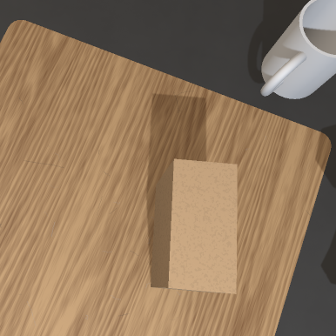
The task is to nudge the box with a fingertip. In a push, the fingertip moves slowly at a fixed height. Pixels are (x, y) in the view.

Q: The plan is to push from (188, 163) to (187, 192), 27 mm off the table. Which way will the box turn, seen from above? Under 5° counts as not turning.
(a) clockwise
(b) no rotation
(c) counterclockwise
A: b
